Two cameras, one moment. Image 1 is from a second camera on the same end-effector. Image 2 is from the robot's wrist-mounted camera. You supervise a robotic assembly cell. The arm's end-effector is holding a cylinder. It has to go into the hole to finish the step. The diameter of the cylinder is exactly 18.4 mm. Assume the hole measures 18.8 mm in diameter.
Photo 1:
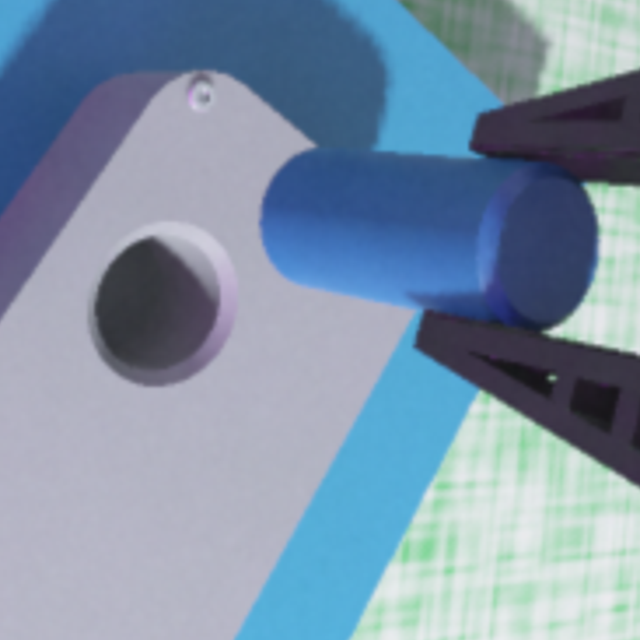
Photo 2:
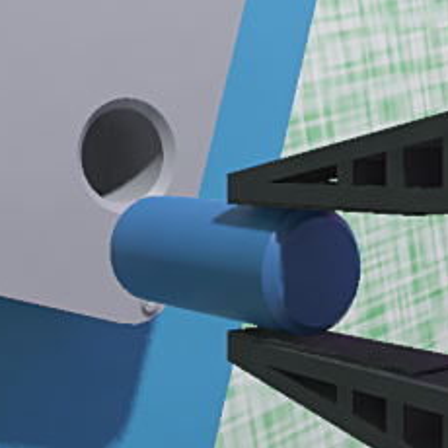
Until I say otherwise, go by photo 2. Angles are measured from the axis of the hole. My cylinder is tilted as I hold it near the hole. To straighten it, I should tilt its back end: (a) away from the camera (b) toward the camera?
a
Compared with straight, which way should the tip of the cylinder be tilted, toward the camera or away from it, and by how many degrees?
Toward the camera, 2°
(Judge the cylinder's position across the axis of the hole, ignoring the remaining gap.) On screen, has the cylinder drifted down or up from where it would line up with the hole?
Down
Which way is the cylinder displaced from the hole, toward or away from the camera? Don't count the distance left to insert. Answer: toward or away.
toward
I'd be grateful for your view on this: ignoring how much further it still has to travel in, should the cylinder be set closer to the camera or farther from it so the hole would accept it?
farther
